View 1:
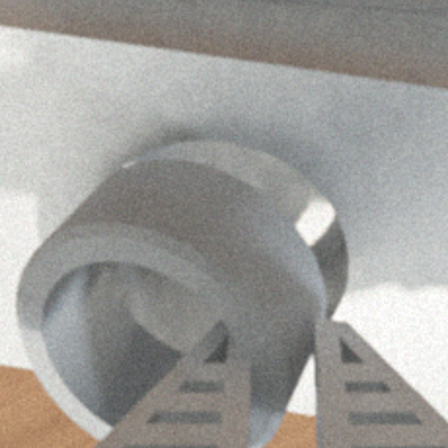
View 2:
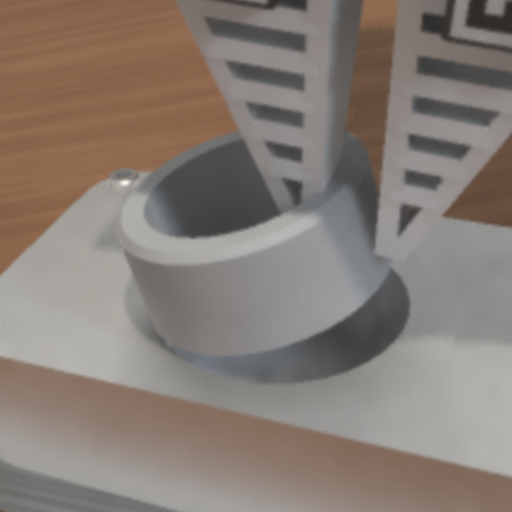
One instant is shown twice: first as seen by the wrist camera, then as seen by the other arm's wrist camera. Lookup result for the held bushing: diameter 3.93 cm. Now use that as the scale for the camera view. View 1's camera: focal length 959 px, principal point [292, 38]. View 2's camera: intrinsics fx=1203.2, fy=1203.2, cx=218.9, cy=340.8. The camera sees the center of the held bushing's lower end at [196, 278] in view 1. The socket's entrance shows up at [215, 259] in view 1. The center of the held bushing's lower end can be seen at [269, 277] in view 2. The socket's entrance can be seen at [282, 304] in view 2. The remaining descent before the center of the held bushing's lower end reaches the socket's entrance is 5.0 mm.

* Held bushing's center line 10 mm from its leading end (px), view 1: [166, 322]
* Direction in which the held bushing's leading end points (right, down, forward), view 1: [0.32, -0.38, 0.87]
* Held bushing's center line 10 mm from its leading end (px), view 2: [251, 223]
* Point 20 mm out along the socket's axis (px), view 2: [275, 195]
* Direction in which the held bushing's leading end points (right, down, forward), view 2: [0.30, 0.79, 0.54]
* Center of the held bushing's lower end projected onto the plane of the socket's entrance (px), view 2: [271, 303]
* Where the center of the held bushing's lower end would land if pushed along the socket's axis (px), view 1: [203, 258]

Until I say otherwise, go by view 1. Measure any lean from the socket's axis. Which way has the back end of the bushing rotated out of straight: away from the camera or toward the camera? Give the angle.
Away from the camera, 5°

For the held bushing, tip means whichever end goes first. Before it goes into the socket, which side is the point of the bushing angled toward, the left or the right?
It's angled toward the right.
